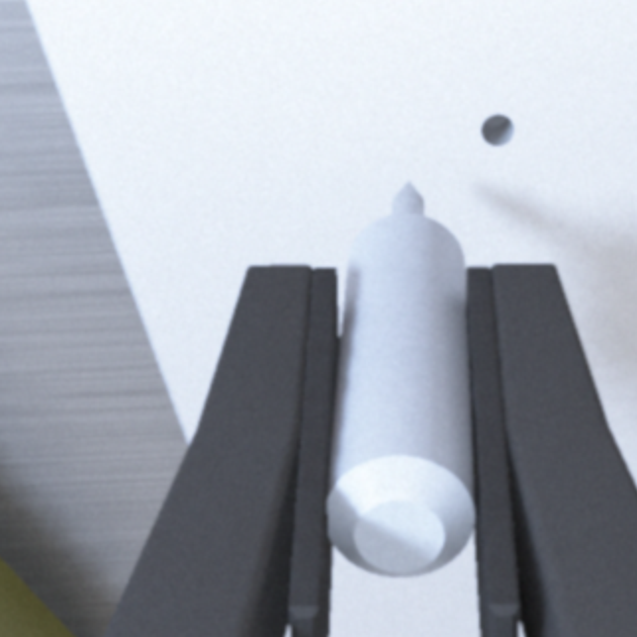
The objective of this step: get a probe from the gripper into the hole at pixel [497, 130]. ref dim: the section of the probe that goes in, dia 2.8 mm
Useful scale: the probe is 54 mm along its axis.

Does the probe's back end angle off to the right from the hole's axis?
No
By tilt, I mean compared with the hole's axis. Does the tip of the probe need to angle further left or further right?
Further left
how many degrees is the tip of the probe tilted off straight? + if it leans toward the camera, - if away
+4°
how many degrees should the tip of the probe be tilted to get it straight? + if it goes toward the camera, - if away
-4°
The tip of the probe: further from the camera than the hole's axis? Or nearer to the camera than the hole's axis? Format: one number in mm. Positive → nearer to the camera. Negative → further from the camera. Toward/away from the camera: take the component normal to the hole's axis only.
-1.5
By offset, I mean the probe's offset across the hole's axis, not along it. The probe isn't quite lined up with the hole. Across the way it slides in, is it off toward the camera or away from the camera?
away
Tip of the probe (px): (408, 183)
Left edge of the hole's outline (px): (481, 132)
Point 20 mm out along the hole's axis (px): (513, 209)
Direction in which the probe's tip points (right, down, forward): [0.00, -0.52, 0.85]
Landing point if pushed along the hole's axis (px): (407, 157)
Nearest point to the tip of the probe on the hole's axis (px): (502, 155)
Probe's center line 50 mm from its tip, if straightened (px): (424, 457)
